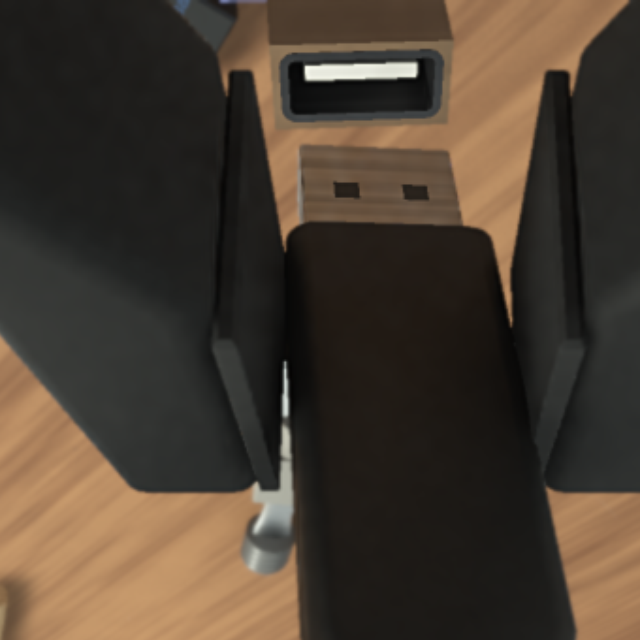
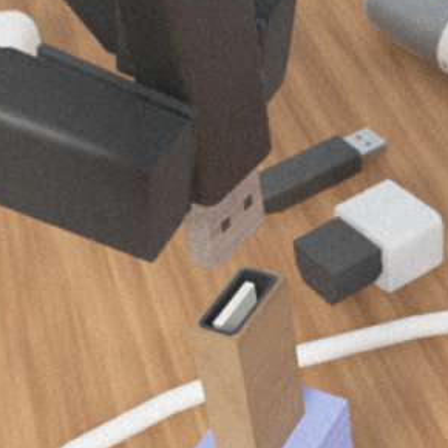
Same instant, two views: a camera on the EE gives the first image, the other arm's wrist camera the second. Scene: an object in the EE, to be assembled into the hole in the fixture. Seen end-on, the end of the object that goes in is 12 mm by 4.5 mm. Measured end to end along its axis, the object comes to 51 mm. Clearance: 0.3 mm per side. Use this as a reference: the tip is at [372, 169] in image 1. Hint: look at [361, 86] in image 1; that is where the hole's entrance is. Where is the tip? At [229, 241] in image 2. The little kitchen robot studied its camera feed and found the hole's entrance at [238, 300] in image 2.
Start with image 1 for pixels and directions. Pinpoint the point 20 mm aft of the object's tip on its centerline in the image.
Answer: [395, 348]
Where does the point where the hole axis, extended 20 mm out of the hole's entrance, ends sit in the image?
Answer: [382, 240]
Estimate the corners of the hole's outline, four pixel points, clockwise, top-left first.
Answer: [287, 61], [435, 57], [432, 110], [290, 114]
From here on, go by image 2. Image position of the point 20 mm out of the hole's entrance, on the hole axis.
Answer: [219, 190]
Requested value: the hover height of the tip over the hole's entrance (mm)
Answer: 11
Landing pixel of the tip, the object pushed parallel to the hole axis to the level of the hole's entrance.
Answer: [239, 301]
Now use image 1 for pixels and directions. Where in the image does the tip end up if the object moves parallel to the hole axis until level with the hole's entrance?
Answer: [361, 87]
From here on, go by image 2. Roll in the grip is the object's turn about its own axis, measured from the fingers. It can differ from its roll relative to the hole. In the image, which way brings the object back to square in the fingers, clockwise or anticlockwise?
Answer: anticlockwise
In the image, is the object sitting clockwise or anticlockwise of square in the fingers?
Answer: clockwise
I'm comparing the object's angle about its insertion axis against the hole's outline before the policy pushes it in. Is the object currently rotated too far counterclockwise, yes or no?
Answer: No.
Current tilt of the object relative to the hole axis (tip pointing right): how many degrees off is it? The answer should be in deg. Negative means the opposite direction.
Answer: 0
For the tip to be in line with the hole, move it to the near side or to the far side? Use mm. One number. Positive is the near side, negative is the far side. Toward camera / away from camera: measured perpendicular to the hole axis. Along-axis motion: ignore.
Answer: 0
